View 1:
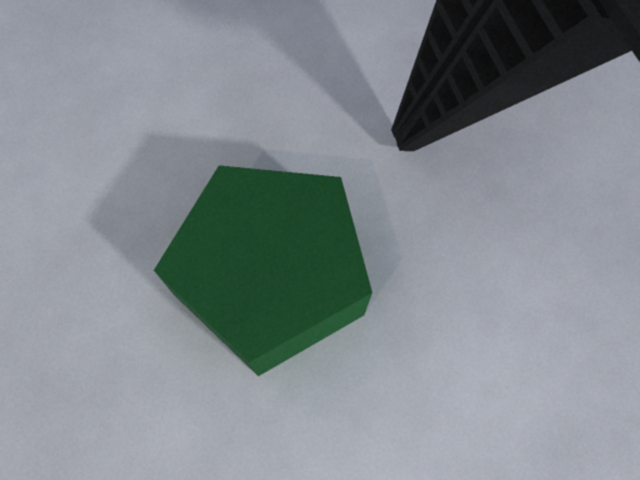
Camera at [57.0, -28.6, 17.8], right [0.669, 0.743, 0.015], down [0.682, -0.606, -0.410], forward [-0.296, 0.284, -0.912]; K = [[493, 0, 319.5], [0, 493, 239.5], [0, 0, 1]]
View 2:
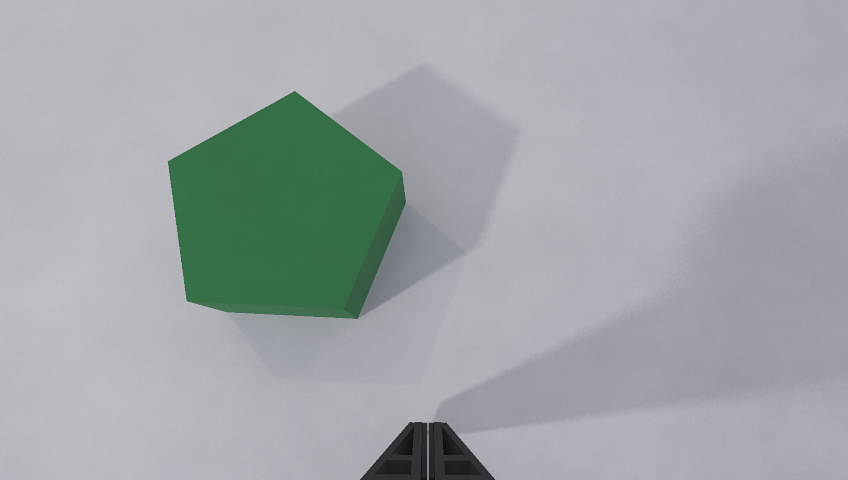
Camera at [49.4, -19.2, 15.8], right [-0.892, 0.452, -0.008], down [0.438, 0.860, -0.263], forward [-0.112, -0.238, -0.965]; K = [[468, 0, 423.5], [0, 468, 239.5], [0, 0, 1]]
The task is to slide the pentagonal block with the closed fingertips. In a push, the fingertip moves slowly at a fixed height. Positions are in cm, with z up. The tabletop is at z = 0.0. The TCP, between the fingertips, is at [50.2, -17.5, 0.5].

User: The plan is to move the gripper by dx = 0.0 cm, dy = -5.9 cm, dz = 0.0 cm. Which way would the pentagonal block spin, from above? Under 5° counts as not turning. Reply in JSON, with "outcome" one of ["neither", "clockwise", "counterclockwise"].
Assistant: {"outcome": "neither"}

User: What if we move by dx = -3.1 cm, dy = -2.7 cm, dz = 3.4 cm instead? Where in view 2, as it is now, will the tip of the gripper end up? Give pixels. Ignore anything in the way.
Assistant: [487, 290]

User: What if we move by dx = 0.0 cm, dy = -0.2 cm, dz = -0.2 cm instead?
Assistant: [424, 426]

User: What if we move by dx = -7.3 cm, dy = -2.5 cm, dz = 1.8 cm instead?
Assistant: [607, 241]

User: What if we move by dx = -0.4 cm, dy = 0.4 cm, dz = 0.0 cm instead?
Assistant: [444, 440]
